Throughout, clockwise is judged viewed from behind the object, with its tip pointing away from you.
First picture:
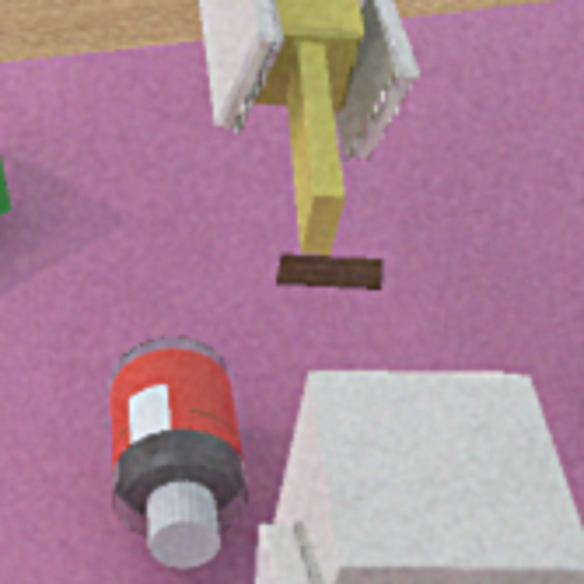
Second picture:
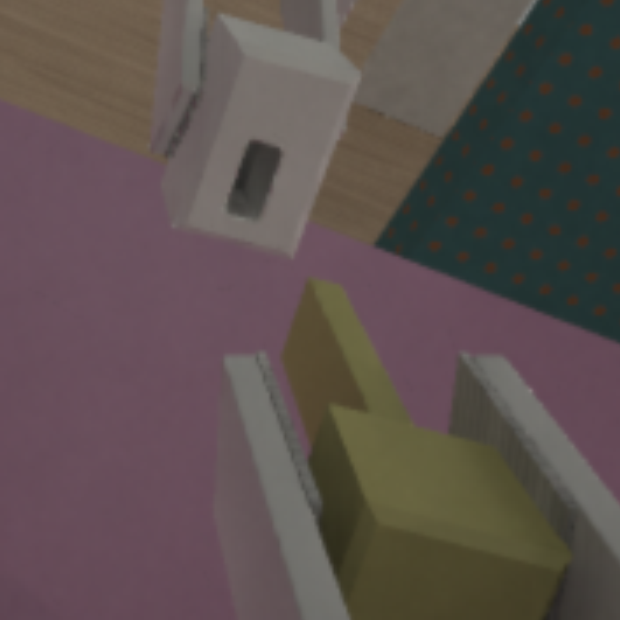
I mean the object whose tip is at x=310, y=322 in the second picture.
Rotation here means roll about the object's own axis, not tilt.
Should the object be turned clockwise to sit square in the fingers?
no

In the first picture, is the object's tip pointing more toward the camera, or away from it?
toward

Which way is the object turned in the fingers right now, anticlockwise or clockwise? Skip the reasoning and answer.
clockwise
